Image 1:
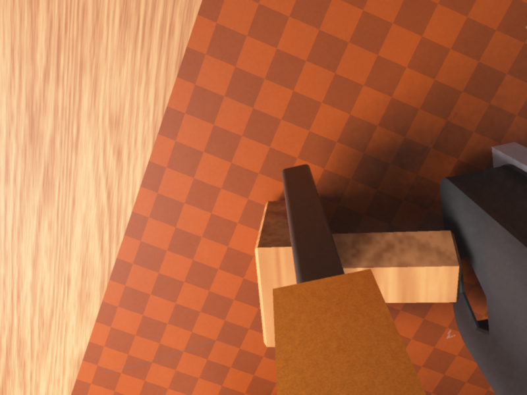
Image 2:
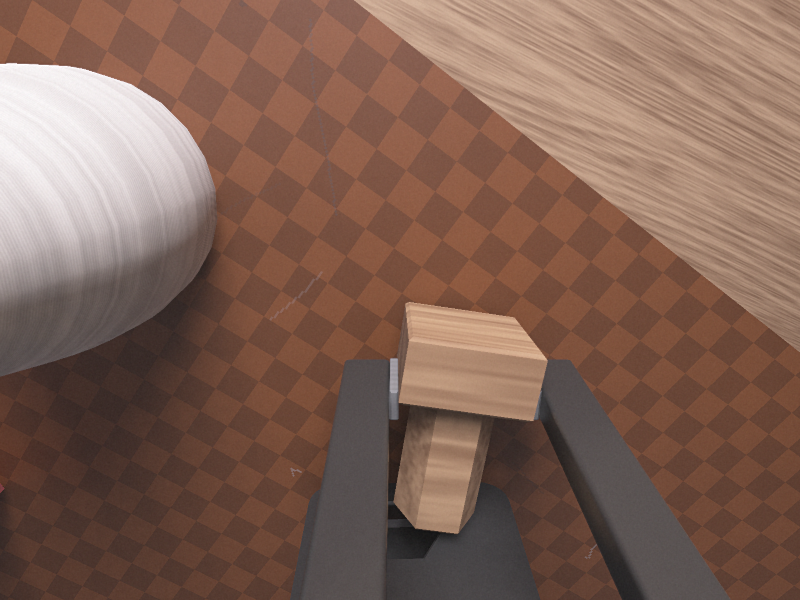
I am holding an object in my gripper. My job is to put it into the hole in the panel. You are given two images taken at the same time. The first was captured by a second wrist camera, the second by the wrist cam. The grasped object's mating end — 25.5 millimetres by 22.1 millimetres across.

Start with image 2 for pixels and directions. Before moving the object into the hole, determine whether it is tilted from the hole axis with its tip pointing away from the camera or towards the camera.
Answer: towards
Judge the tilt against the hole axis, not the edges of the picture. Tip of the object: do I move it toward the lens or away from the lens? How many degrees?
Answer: Away from the lens, 6°
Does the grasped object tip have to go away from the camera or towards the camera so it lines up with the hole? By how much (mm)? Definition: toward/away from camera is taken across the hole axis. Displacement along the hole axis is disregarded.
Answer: 3.0 mm towards
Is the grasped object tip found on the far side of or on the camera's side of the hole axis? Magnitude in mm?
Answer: 3.0 mm to the far side
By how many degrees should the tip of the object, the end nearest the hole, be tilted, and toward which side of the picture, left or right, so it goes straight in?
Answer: 8° to the right
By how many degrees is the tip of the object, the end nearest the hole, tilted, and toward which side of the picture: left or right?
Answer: 8° to the left
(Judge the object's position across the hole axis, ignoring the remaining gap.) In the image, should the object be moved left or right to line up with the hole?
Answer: Left
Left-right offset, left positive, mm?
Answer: -10.4 mm
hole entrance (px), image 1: (471, 294)
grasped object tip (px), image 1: (451, 265)
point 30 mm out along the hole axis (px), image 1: (379, 311)
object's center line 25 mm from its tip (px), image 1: (373, 267)
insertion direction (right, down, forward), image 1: [0.97, -0.21, -0.10]
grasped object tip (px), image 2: (433, 510)
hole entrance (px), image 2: (399, 528)
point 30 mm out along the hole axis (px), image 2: (399, 446)
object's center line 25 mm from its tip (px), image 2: (447, 439)
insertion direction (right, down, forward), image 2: [0.00, 0.94, 0.34]
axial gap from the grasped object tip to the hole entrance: 4.5 mm
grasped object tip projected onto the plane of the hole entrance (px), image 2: (432, 522)
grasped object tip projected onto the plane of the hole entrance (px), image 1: (465, 263)
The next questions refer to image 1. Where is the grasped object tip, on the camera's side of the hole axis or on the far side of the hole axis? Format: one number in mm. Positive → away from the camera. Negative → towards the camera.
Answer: -4.0
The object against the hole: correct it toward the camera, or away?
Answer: away
